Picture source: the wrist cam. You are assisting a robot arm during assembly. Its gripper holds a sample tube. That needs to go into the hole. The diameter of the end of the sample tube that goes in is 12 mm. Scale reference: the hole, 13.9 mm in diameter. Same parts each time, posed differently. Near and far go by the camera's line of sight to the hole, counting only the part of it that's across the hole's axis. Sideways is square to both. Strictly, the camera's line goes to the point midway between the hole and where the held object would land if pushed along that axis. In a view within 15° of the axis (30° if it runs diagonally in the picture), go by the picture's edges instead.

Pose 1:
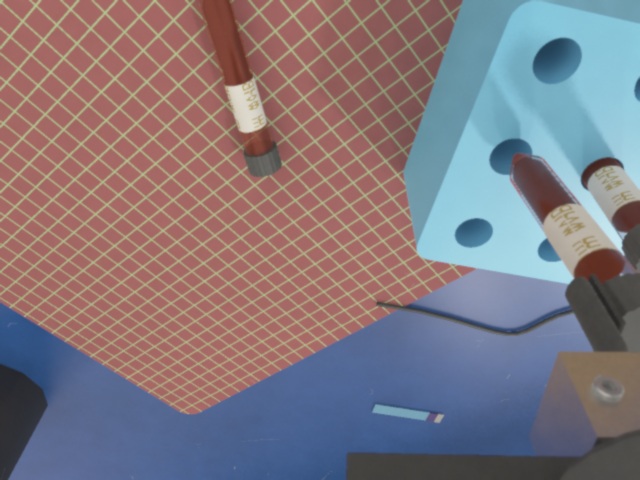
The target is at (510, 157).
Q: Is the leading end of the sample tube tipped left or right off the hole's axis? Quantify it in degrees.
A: left, 5 degrees
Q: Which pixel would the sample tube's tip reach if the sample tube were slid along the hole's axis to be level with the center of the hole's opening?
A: (517, 156)

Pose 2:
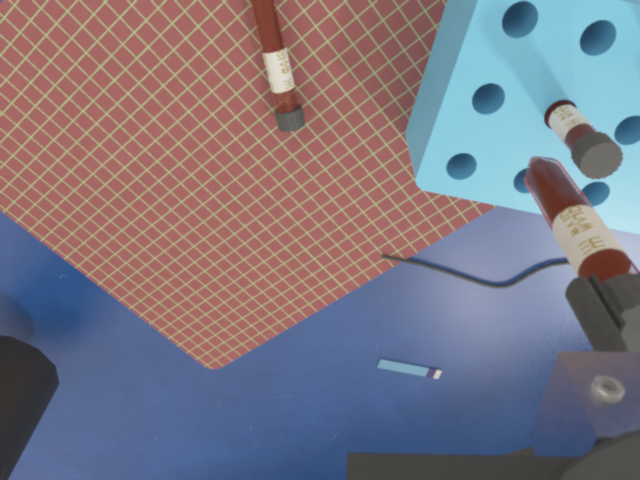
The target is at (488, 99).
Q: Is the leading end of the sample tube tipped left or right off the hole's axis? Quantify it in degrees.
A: right, 1 degree
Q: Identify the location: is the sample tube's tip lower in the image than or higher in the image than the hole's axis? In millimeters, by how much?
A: higher, 1.4 mm
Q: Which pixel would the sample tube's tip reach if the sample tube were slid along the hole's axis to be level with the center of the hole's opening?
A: (492, 96)

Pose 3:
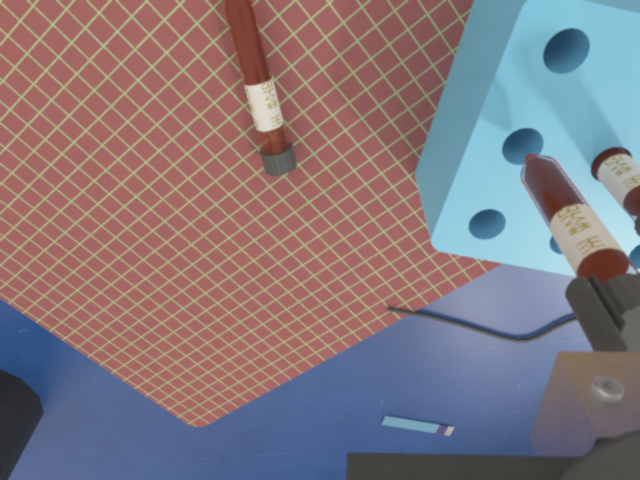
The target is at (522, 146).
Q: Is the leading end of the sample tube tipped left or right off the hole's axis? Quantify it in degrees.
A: 0 degrees
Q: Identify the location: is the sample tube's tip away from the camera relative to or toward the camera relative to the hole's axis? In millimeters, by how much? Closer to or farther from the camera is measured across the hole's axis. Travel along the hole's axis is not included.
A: 0.0 mm
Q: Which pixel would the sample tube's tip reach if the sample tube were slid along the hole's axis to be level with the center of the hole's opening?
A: (522, 146)

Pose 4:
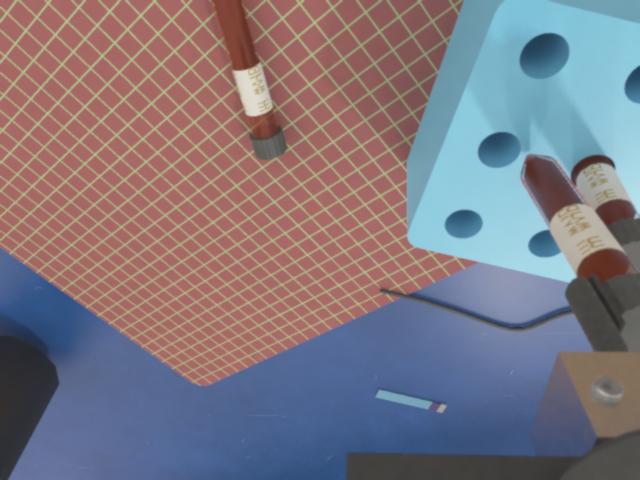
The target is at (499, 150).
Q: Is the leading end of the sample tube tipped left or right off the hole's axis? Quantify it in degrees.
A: left, 7 degrees
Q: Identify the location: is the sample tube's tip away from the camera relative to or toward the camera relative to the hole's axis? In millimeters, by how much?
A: away, 5.0 mm
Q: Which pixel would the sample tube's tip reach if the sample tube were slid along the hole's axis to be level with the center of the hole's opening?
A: (528, 154)

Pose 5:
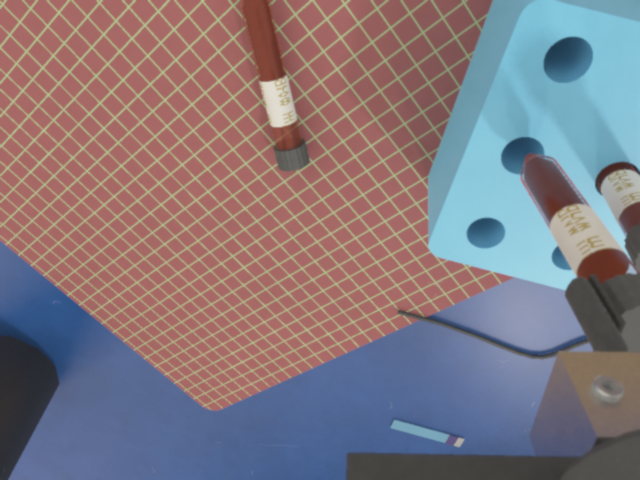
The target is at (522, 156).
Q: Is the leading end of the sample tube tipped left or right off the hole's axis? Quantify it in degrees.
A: left, 7 degrees
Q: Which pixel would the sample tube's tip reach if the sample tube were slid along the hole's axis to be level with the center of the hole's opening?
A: (528, 154)

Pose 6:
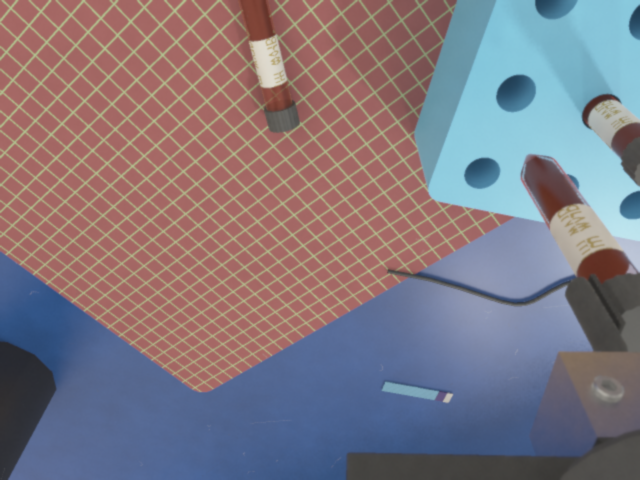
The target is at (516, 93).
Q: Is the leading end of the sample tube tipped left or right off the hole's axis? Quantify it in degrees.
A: left, 1 degree
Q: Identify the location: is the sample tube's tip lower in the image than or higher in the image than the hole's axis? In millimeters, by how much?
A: lower, 12.4 mm
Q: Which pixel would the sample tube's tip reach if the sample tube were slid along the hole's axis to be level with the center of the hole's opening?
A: (510, 126)
